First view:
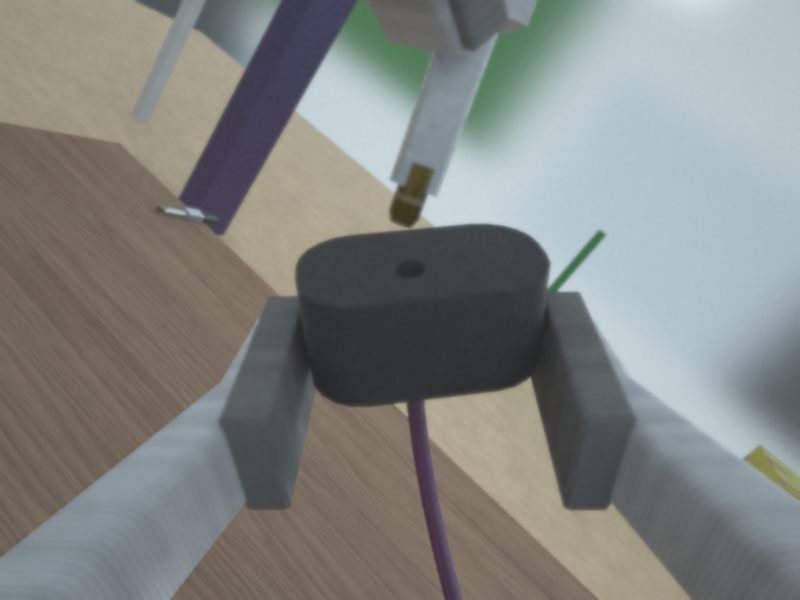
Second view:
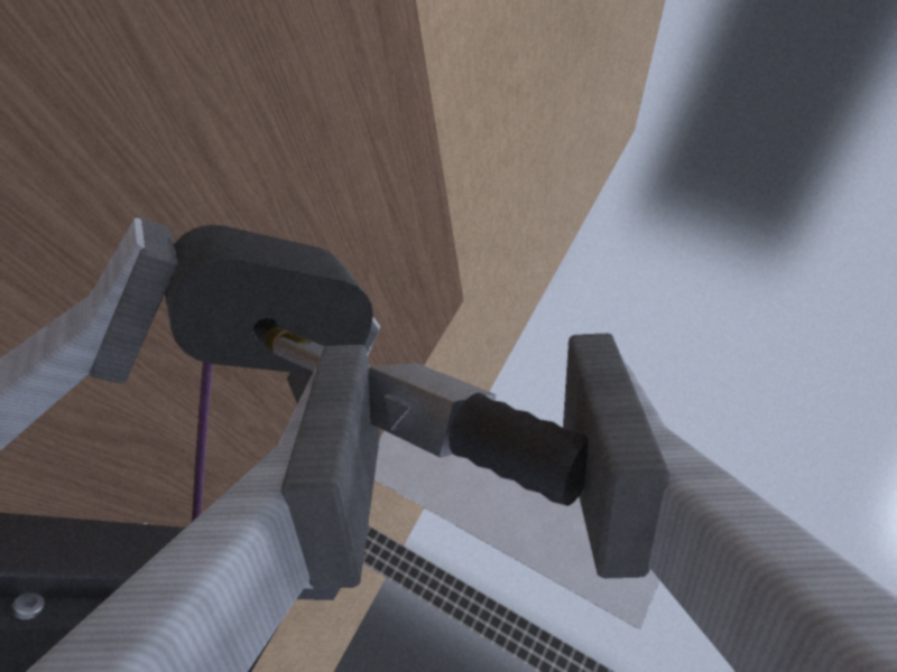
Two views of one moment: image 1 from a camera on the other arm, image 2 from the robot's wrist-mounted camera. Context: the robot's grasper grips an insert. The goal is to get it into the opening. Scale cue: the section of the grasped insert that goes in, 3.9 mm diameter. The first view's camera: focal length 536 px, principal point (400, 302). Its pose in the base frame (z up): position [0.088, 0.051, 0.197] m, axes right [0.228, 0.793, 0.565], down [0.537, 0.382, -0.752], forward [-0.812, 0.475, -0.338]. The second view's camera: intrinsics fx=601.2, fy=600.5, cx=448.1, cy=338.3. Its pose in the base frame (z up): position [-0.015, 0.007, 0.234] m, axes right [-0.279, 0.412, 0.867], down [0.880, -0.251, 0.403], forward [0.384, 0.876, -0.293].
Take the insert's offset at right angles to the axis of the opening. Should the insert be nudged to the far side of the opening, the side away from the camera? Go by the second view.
Yes

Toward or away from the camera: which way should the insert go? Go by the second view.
Away from the camera
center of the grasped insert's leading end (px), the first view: (400, 224)
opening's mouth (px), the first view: (409, 268)
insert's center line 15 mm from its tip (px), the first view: (444, 102)
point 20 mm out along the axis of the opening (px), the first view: (404, 106)
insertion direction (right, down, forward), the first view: [0.04, 0.83, 0.56]
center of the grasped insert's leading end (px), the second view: (270, 337)
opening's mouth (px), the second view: (266, 329)
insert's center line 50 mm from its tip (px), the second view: (554, 461)
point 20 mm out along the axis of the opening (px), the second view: (294, 395)
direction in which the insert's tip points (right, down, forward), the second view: [-0.80, -0.28, 0.53]
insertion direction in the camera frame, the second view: [-0.43, -0.47, 0.77]
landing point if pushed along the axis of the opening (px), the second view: (263, 321)
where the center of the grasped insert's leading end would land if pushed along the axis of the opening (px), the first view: (402, 263)

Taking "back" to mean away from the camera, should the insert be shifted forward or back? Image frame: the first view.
forward

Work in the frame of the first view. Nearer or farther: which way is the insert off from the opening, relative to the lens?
Farther

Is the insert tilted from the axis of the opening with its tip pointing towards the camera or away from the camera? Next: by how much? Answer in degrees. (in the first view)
towards, 16.8 deg
